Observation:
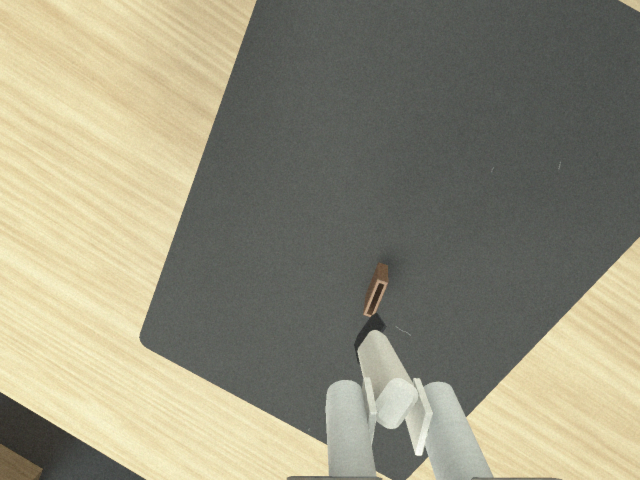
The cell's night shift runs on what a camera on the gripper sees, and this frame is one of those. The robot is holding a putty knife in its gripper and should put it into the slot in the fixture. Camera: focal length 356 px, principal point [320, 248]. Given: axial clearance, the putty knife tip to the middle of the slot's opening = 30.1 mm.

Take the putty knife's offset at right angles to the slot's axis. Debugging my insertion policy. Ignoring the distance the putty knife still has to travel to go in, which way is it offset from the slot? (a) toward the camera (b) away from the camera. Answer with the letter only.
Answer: b
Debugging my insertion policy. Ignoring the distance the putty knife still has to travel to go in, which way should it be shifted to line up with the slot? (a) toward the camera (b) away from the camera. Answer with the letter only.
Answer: a
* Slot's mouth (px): [375, 299]
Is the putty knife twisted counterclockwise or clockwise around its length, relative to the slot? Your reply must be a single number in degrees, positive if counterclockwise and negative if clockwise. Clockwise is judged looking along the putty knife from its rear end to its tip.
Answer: -16
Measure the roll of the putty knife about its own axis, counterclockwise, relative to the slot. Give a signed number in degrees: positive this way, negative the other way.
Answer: -16
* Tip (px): [364, 325]
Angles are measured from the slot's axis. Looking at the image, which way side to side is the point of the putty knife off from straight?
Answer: Left
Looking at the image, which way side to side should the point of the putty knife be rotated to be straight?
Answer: Right
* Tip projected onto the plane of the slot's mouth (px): [367, 301]
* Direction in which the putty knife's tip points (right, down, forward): [0.04, -0.01, 1.00]
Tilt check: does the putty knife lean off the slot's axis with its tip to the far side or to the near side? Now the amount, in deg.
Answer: 20° to the far side
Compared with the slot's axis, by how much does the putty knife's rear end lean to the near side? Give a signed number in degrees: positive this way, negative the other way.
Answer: +20
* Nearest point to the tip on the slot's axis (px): [373, 323]
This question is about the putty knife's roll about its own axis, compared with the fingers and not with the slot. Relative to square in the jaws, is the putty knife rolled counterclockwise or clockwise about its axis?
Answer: Clockwise
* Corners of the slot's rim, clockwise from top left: [379, 282], [384, 284], [371, 315], [366, 313]
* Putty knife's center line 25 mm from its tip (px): [369, 336]
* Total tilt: 21°
